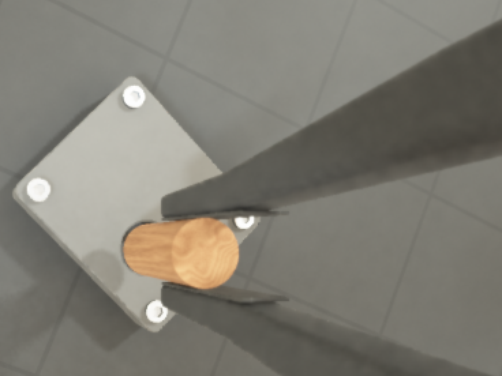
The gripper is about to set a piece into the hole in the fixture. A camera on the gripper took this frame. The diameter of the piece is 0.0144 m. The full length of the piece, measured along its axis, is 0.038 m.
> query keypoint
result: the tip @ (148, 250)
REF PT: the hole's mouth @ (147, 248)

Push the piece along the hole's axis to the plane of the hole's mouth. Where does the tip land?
(135, 249)

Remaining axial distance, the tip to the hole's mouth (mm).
11.7 mm

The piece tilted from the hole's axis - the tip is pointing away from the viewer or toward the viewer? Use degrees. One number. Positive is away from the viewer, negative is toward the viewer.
+2

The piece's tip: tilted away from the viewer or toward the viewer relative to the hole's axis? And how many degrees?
away, 2 degrees

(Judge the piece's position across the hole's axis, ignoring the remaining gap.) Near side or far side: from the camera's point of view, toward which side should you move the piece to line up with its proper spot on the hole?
Far side

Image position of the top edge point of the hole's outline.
(148, 221)
